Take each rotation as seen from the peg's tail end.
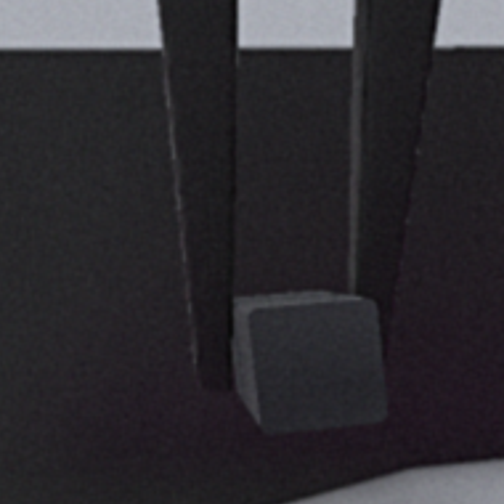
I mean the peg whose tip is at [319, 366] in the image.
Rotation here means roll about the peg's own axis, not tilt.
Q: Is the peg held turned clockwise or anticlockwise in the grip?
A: clockwise
